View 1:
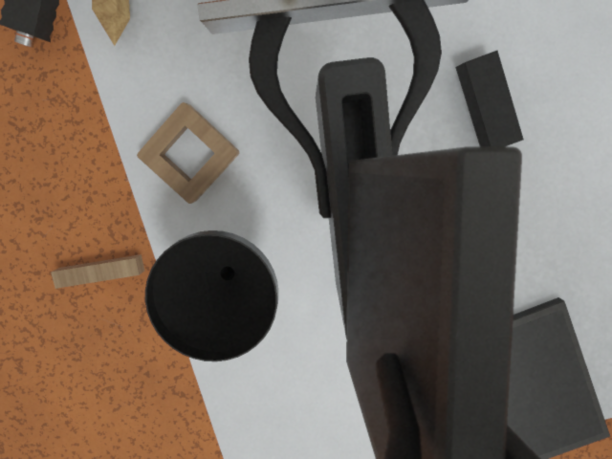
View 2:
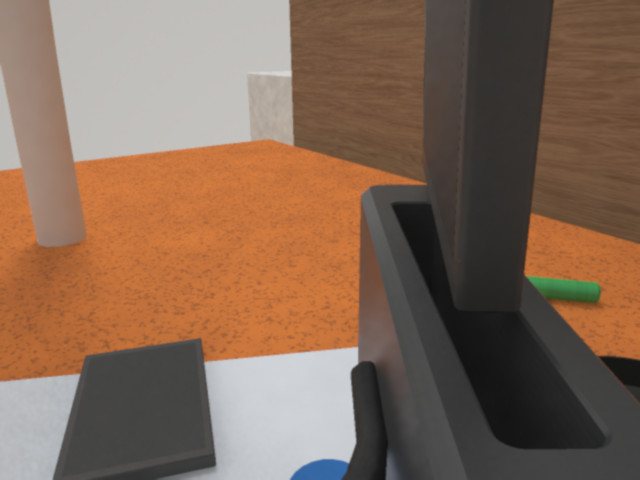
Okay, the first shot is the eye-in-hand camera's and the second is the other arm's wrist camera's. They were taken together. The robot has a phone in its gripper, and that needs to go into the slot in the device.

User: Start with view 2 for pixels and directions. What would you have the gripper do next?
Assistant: Swing the phone's tail end 3° away from the viewer, pivoting on its tip. Turn it 7° anticlockwise, as seen from its tail end. Move the phone 0.6 mm to the right and 20.2 mm toward the viewer. Then guide it straight in.
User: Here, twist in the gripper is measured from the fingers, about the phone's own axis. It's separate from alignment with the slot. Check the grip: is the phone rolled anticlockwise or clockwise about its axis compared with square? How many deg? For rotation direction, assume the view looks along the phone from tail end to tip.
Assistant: 1° clockwise
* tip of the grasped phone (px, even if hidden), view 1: (358, 264)
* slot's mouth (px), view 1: (366, 203)
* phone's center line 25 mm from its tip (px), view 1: (371, 282)
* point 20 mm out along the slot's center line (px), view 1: (374, 212)
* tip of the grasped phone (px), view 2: (454, 214)
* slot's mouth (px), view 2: (453, 269)
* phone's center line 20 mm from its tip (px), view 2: (460, 99)
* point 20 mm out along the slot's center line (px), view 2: (466, 129)
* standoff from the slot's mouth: 2.1 mm
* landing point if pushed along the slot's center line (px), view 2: (453, 225)
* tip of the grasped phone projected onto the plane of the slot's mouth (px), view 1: (358, 263)
